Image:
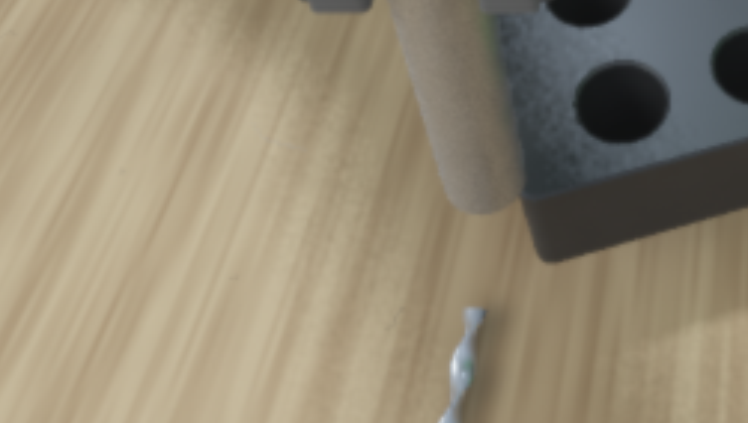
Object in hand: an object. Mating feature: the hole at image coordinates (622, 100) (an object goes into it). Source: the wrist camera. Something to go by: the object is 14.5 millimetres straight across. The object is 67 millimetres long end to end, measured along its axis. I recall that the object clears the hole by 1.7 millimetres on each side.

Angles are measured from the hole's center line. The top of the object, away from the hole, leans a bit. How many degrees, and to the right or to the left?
2.5° to the right
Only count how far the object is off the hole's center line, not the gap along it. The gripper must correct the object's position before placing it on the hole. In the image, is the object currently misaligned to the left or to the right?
To the left
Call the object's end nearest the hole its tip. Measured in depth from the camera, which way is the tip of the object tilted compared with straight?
Toward the camera
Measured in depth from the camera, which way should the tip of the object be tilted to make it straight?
Away from the camera
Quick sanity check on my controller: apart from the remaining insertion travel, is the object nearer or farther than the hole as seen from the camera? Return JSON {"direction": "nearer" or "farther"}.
{"direction": "nearer"}
